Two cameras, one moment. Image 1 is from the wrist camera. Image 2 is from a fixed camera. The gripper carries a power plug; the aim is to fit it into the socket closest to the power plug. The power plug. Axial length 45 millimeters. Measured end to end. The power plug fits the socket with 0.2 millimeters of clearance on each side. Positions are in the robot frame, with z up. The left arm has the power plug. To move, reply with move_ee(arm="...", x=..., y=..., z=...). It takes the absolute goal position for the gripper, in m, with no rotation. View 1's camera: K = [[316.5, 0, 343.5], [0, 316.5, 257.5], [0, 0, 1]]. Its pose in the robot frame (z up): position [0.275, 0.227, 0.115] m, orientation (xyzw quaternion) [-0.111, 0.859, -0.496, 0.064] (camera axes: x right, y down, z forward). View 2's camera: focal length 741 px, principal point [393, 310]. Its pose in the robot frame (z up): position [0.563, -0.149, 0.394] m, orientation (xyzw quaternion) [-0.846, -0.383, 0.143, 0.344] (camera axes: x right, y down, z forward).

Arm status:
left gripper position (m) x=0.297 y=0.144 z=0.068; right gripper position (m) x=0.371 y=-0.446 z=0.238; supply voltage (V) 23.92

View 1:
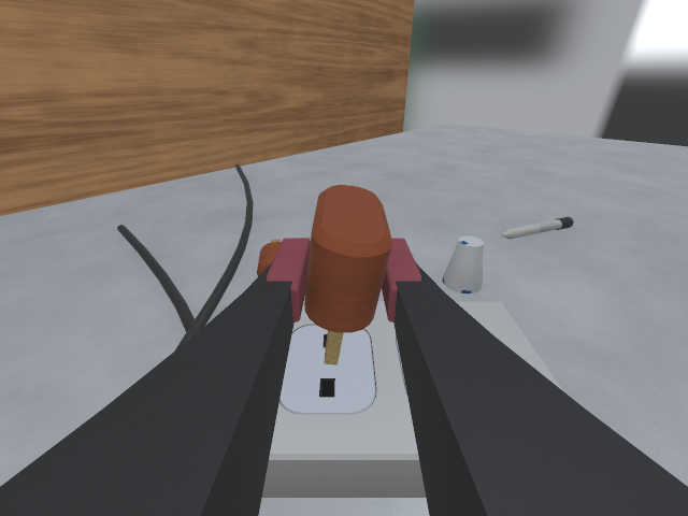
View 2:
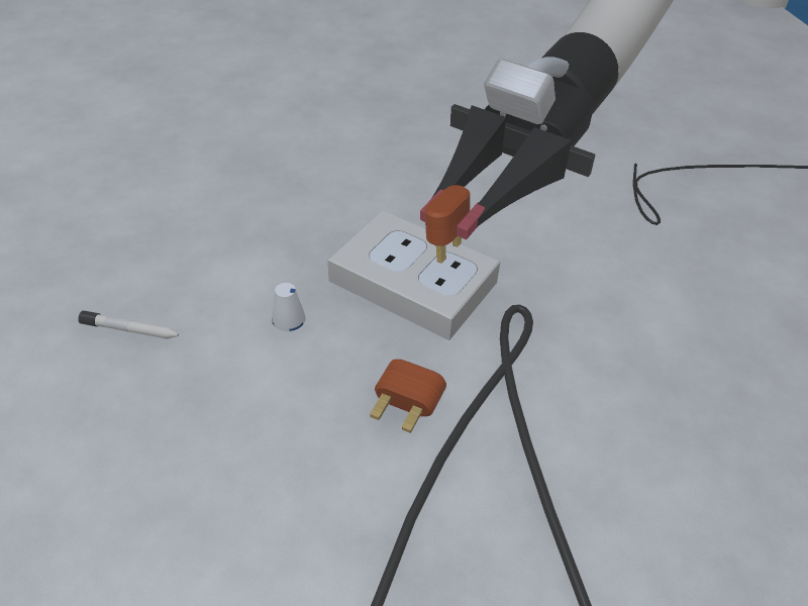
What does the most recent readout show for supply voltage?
23.92 V
